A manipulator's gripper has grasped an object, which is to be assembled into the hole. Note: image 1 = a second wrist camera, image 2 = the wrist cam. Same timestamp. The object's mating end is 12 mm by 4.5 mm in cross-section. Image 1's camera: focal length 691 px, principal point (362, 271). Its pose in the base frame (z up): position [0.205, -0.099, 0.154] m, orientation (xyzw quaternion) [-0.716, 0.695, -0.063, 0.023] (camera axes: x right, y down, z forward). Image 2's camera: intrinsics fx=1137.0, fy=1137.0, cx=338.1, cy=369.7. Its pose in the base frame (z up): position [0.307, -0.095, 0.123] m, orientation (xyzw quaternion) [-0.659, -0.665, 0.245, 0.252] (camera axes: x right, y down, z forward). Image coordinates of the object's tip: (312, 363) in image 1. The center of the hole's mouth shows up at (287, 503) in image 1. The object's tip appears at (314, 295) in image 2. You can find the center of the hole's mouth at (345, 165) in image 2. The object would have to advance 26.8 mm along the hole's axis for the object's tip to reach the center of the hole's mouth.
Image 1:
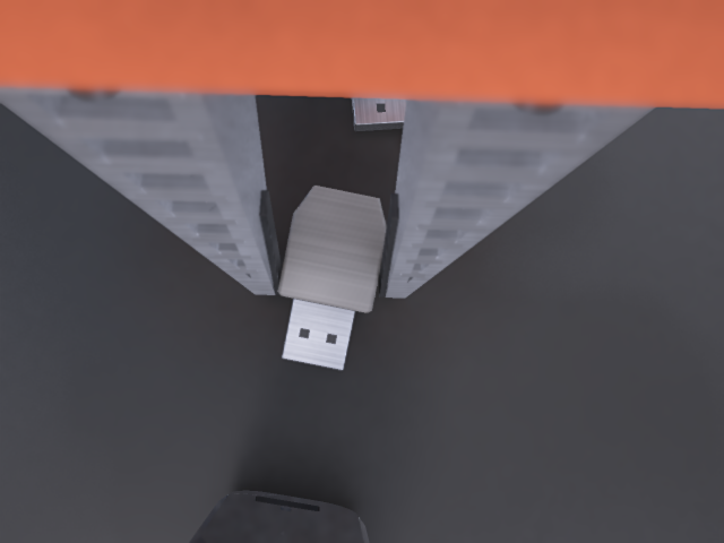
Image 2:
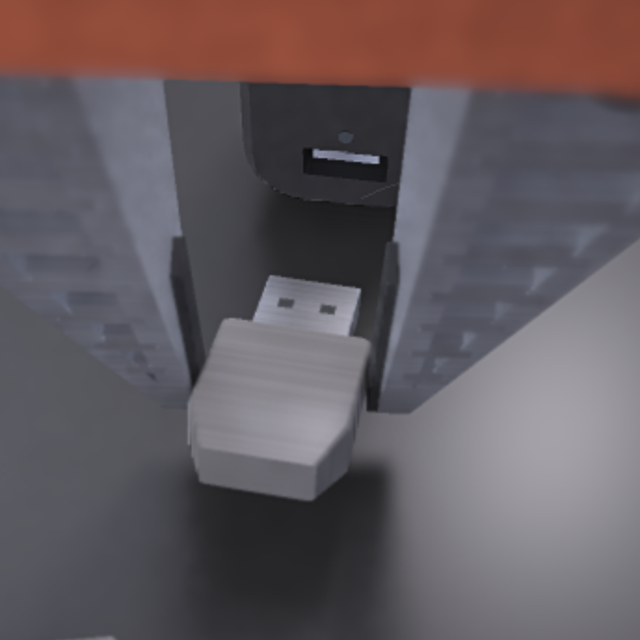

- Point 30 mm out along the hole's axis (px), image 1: (316, 346)
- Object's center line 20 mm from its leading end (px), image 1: (333, 262)
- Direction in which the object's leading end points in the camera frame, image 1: [-0.20, 0.98, 0.04]
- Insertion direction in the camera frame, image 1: [-0.17, 0.98, -0.13]
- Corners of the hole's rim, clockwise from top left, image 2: (302, 147), (388, 156), (386, 182), (303, 173)
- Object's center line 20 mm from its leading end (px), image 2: (282, 393)
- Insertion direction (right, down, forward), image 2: [0.15, -0.74, 0.65]
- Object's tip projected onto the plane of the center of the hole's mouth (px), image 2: (345, 165)
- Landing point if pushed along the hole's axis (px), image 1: (287, 503)

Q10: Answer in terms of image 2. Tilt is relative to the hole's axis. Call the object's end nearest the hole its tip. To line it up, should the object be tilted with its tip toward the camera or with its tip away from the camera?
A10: Tilt it 9.5° with its tip toward the camera.

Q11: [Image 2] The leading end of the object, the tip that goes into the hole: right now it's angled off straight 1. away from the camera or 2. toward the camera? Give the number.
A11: 1

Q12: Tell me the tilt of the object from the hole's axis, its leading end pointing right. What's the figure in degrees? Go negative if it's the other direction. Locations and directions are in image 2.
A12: 2.7

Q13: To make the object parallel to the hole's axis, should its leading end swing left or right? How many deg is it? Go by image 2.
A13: 2.7 degrees left

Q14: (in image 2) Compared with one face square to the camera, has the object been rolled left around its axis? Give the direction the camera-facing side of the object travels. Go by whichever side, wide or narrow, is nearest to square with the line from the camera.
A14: Yes

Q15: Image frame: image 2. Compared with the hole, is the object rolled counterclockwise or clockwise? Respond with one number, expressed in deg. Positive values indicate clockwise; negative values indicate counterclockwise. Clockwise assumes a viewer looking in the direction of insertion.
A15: 1.4
